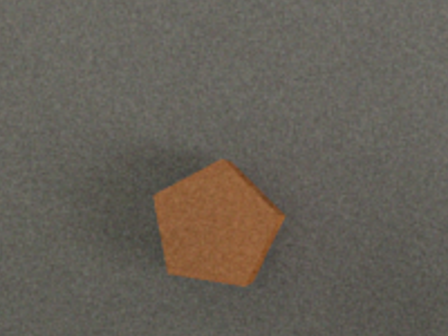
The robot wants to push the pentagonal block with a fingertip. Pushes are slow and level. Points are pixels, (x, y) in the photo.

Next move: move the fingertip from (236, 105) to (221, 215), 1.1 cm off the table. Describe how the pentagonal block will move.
It slides along with almost no turn.

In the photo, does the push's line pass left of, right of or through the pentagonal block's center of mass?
Through it
